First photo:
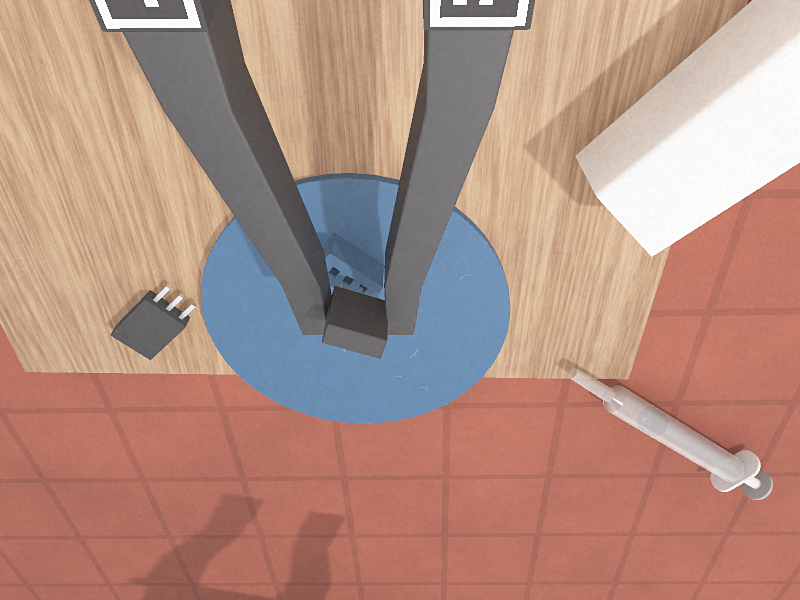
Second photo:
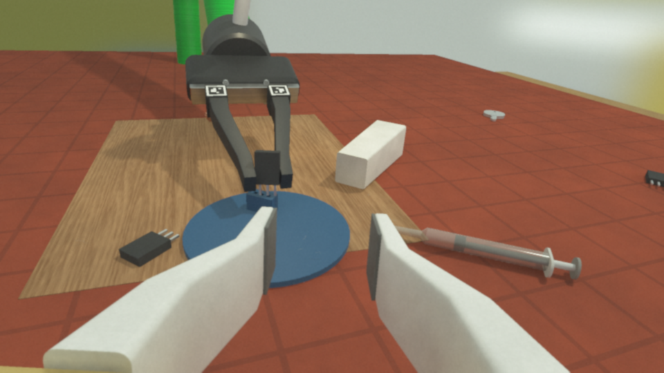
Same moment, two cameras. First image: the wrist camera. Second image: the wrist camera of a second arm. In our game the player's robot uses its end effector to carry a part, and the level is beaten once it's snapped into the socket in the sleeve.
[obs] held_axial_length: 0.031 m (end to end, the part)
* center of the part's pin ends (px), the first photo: [359, 289]
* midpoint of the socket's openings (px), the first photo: [348, 281]
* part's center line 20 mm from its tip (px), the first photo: [356, 321]
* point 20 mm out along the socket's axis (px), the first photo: [341, 322]
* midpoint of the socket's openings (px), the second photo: [262, 194]
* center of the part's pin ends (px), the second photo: [267, 195]
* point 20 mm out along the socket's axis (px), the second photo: [261, 167]
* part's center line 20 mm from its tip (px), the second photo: [267, 166]
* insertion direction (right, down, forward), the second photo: [-0.06, 0.89, 0.45]
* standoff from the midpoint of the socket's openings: 0.000 m
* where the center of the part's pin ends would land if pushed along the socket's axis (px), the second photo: [267, 195]
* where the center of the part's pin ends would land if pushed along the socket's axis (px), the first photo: [359, 288]
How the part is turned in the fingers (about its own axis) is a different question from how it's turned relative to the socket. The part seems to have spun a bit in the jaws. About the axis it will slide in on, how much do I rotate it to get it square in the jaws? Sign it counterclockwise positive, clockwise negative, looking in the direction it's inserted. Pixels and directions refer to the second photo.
19°
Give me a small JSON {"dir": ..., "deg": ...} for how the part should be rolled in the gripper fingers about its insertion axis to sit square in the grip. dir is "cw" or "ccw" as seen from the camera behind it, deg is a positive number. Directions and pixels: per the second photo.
{"dir": "ccw", "deg": 19}
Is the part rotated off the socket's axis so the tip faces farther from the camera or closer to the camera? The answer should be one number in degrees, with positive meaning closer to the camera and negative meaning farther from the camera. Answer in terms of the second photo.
9
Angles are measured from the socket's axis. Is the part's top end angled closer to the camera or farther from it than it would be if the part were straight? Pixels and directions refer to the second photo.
It's angled farther from the camera.
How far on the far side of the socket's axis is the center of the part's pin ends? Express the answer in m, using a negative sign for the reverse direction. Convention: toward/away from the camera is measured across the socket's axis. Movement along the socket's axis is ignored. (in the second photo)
-0.002
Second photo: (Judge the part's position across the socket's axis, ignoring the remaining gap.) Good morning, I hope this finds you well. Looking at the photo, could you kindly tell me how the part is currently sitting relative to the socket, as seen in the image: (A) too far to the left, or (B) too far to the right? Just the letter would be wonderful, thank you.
B
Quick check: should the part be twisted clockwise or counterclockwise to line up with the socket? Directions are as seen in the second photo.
clockwise
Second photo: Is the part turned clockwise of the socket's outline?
No.
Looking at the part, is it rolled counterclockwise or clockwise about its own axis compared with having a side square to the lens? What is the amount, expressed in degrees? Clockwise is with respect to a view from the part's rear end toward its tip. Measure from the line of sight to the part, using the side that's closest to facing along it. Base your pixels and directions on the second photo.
10° clockwise
